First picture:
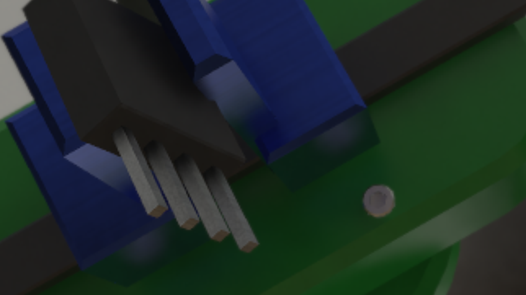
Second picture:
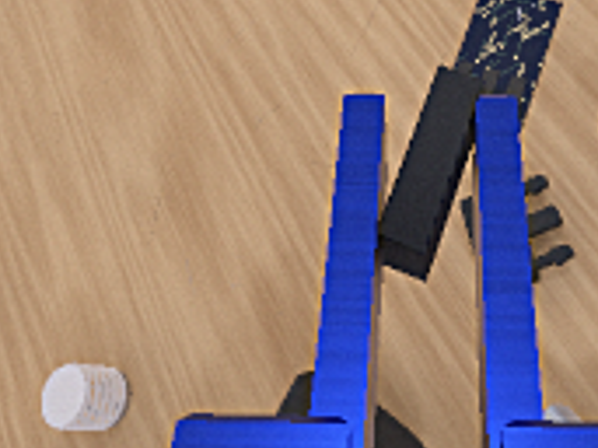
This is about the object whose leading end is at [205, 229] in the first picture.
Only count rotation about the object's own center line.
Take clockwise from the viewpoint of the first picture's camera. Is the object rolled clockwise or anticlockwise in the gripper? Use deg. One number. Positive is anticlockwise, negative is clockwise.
20
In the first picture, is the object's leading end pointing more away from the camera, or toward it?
toward
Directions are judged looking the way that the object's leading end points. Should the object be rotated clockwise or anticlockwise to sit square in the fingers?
anticlockwise
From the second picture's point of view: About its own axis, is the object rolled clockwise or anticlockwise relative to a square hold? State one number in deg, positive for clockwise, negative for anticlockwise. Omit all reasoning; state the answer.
20
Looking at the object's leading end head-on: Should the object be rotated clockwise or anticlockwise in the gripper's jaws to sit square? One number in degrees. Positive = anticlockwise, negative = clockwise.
-20
